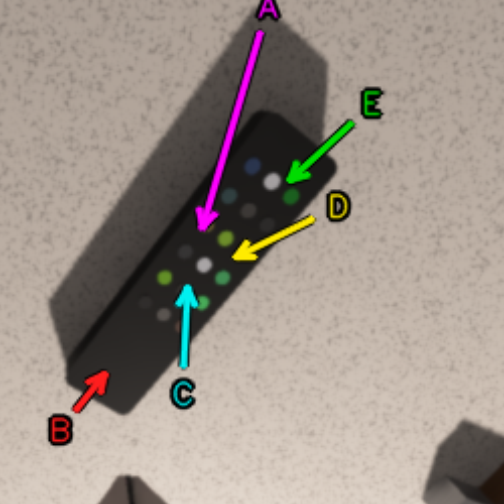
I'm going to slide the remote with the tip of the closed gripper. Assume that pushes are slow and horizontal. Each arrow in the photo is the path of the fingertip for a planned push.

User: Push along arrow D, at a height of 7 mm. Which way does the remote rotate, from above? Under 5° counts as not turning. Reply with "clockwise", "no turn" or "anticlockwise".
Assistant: anticlockwise
